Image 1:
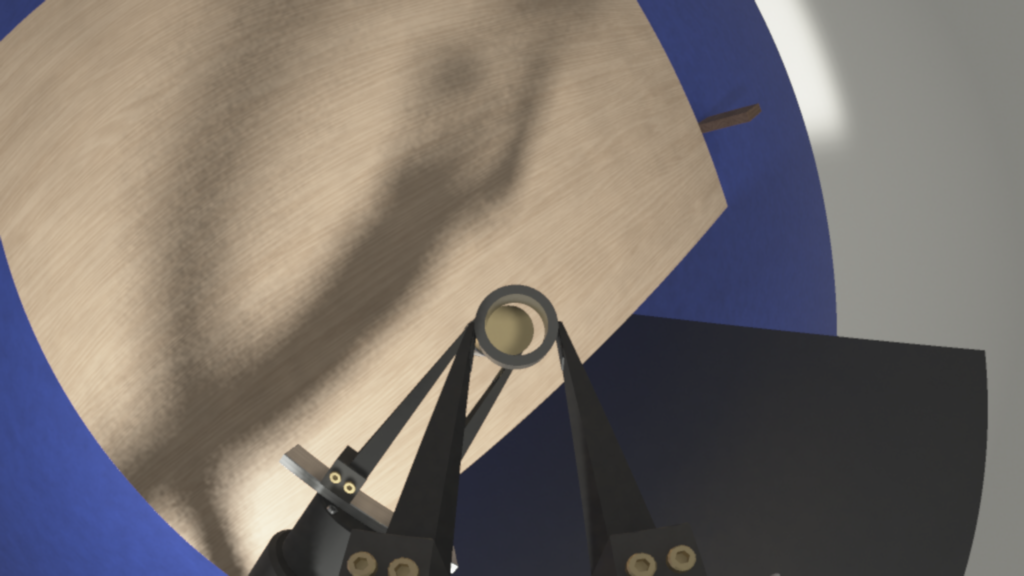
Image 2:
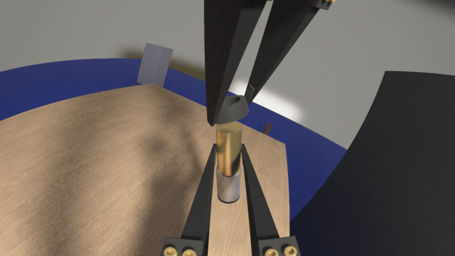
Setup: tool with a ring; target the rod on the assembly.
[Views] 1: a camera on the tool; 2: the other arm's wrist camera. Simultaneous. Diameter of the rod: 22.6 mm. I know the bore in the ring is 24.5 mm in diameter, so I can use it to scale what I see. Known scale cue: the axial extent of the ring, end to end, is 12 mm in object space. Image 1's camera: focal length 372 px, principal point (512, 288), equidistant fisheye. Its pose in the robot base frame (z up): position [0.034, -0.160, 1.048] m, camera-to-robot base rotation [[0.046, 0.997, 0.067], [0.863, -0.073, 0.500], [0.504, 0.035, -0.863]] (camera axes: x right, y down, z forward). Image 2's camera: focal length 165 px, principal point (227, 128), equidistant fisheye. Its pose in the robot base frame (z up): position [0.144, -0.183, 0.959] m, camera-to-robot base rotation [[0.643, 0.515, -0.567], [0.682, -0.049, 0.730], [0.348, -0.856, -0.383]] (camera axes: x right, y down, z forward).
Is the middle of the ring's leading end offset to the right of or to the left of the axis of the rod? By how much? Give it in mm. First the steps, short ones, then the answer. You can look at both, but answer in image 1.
Leading end at (515, 331), rod at (509, 330)
Gap along the axis ≈ 11.0 mm
Pushed straight on, it lands at (509, 332)
Its miss has a component of 0.3 px to the left
Scale that way ≈ 2.19 px/mm
Offset = 0.3 / 2.19 = 0.1 mm
=> Left, 0.1 mm
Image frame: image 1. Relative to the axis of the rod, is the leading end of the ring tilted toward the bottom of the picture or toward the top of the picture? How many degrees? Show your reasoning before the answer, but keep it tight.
Leading end at (515, 331)
10 mm back along its center line: (516, 325)
If it were straight, that would be at (521, 329)
The difference has a component of 4.3 px toward the top of the picture
At about 2.55 px/mm, that's 4.3 / 2.55 = 1.7 mm
Its tail end leans asin(1.7 / 10) = 10° that way, so its leading end points toward the bottom of the picture
=> Down, 10°
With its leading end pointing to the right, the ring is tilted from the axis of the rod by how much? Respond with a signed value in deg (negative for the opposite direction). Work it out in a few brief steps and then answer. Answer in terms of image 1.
Leading end at (515, 331)
10 mm back along its center line: (516, 325)
If it were straight, that would be at (521, 329)
The difference has a component of 4.8 px to the left
At about 2.48 px/mm, that's 4.8 / 2.48 = 1.9 mm
Its tail end leans asin(1.9 / 10) = 11° that way, so its leading end points to the right
=> +11
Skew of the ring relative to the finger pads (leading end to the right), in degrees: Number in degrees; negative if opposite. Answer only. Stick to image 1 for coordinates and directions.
-2
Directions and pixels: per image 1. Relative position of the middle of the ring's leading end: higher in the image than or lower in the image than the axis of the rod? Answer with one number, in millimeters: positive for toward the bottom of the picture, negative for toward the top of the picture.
+0.9
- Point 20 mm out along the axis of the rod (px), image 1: (521, 327)
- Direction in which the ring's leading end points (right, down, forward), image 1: [-0.03, 0.33, 0.94]
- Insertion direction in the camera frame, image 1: [-0.23, 0.17, 0.96]
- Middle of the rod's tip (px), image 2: (228, 127)
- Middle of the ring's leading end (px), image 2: (229, 115)
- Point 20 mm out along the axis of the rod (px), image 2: (229, 104)
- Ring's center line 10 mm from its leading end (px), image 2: (226, 104)
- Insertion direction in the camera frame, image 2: [0.00, 0.90, 0.43]
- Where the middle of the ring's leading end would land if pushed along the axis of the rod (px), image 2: (229, 127)
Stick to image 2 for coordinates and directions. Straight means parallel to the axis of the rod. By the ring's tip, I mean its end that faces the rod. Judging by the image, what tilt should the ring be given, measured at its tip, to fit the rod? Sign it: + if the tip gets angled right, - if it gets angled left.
-15°
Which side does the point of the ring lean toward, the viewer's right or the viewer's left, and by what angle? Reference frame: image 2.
The viewer's right, 15°
